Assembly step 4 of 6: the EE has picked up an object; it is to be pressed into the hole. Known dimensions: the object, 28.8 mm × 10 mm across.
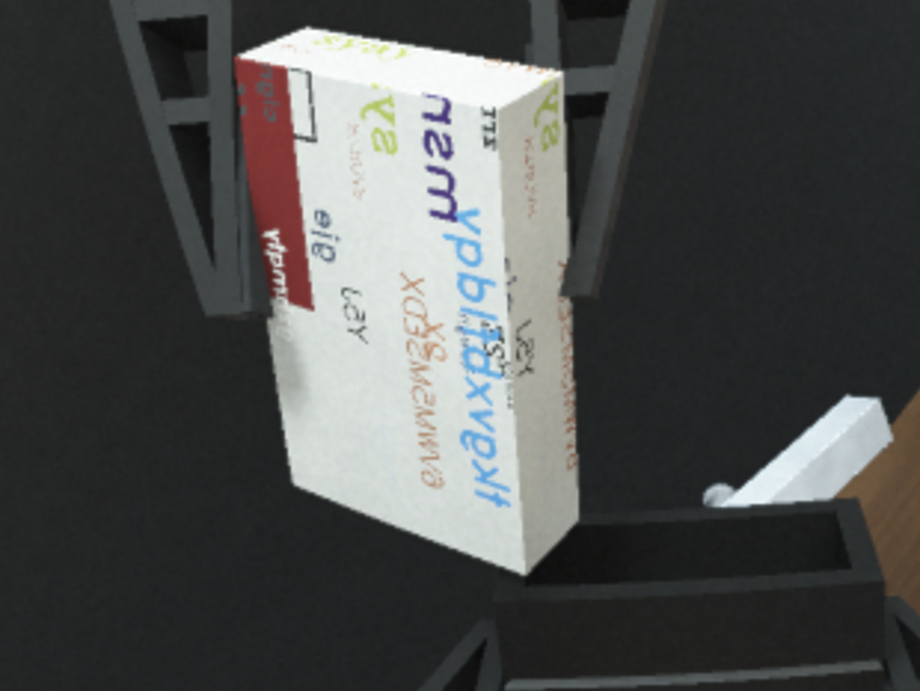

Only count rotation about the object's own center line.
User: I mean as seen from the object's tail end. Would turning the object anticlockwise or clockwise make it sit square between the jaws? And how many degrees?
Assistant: anticlockwise, 29 degrees
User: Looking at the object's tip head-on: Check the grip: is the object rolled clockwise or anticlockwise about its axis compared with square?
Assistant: anticlockwise
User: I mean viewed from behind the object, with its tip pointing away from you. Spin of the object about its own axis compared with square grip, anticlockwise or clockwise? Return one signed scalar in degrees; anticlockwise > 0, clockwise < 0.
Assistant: -29
